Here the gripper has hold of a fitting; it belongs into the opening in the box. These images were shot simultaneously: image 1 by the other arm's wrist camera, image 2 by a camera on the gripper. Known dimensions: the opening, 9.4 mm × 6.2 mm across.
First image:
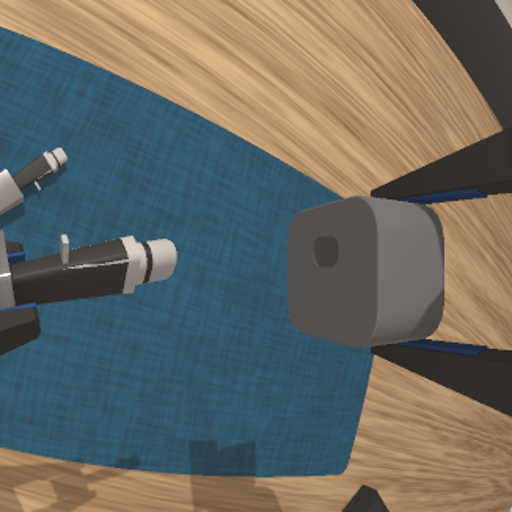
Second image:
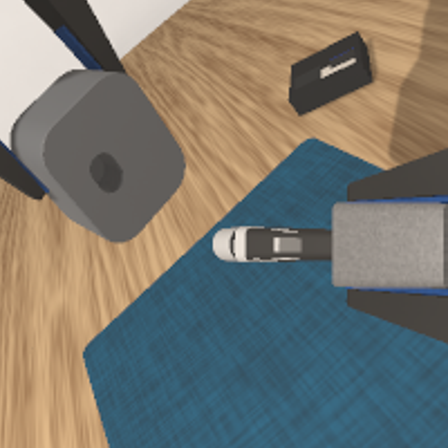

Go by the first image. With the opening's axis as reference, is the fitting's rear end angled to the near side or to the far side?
Near side

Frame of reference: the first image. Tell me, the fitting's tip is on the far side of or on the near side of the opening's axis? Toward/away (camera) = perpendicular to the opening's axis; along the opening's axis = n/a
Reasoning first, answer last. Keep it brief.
The first image: tip at (169, 258), opening at (325, 251)
The second image: tip at (229, 244), opening at (107, 173)
Let g be the gap along the axis, d the offset away from the first image's camera, and s the offset downward in the first image
s ≈ 1.8 mm
In the first image it looks 29.7 mm out along the axis: 0.85 g + 0.53 d - 0.01 s = 29.7
In the second image it looks 4.2 mm across the axis (down is positive): 0.49 d - 0.87 s = 4.2
Solving: g = 27.6 mm, d = 11.8 mm
So: Far side

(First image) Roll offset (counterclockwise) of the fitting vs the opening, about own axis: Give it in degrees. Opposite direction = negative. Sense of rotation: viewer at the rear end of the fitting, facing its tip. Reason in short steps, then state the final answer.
Across its tip, its midline runs from (164, 249) to (174, 268)
Matched to the opening, that would run from (167, 245) to (171, 271)
So it's rolled about 40° counterclockwise
So: 40

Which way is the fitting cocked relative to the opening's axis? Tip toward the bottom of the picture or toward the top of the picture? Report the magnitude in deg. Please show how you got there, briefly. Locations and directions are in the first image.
Tip at (169, 258)
30 mm back along its center line: (14, 286)
If it were straight, that would be at (16, 257)
The difference has a component of 26.4 px toward the bottom of the picture
At about 5.6 px/mm, that's 26.4 / 5.6 = 4.7 mm
Its rear end leans asin(4.7 / 30) = 9° that way, so its tip points toward the top of the picture
So: Up, 9°
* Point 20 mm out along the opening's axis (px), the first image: (225, 249)
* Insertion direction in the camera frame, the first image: [0.94, 0.00, 0.33]
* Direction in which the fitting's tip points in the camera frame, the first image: [0.81, -0.17, 0.55]
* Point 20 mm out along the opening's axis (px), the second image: (167, 195)
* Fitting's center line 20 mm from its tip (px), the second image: (314, 244)
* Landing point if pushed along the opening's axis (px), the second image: (140, 206)
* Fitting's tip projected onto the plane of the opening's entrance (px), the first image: (296, 259)
